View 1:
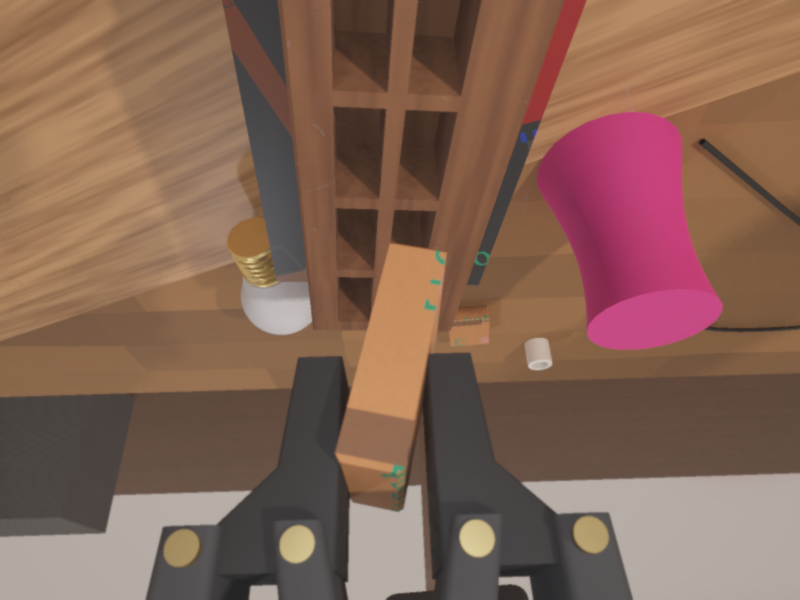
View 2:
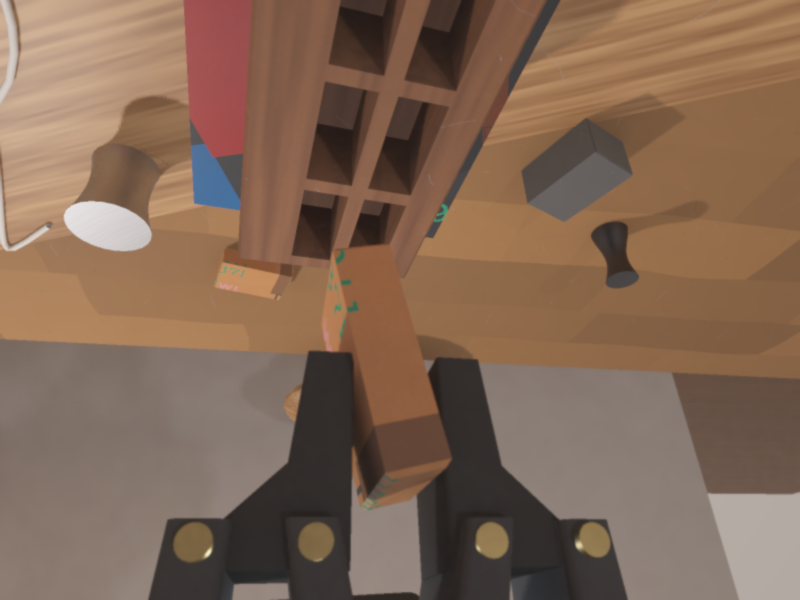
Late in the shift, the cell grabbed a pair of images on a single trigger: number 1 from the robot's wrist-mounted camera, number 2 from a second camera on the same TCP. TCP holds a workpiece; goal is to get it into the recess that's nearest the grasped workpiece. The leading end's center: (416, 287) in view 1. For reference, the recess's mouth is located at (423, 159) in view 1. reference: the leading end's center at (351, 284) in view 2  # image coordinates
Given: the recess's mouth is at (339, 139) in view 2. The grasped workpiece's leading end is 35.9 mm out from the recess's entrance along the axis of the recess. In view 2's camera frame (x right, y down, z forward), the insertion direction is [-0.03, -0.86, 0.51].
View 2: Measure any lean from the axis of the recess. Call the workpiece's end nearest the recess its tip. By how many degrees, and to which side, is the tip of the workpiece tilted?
13° to the left
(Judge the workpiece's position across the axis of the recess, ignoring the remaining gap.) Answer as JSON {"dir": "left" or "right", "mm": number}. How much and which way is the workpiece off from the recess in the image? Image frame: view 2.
{"dir": "right", "mm": 3.0}
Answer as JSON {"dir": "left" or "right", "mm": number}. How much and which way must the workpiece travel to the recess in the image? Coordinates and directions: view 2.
{"dir": "left", "mm": 3.0}
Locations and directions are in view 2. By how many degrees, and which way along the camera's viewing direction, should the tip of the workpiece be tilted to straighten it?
2° away from the camera
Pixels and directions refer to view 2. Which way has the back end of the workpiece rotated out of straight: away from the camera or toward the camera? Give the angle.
Away from the camera, 2°
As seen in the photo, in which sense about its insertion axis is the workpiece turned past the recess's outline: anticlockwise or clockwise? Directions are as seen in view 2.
anticlockwise
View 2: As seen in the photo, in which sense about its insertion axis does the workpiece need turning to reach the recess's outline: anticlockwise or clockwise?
clockwise
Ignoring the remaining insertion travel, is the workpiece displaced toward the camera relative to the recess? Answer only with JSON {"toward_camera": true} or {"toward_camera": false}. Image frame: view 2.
{"toward_camera": false}
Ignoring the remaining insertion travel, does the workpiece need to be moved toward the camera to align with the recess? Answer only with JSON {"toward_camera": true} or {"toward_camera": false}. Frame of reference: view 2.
{"toward_camera": true}
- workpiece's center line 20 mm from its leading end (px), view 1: (396, 380)
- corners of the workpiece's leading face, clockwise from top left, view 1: (395, 243), (442, 250), (434, 322), (396, 316)
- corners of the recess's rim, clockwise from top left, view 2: (324, 81), (379, 92), (351, 186), (306, 178)
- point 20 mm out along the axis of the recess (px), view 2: (337, 210)
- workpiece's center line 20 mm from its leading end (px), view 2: (375, 381)
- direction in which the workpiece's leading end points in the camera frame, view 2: [-0.25, -0.86, 0.44]
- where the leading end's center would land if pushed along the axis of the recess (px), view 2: (353, 148)
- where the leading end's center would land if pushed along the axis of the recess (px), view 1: (409, 152)
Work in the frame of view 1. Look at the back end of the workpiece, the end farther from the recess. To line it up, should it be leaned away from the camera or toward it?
Away
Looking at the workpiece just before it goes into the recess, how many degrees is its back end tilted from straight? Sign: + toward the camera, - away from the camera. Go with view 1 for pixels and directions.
+2°
